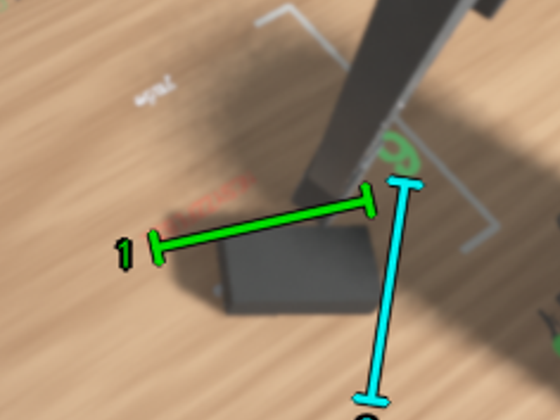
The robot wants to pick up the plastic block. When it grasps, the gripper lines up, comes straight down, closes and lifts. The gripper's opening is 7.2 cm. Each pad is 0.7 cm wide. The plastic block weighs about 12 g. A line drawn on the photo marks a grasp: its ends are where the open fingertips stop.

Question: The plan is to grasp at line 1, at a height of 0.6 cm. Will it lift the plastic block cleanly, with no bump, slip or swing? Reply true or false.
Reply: false
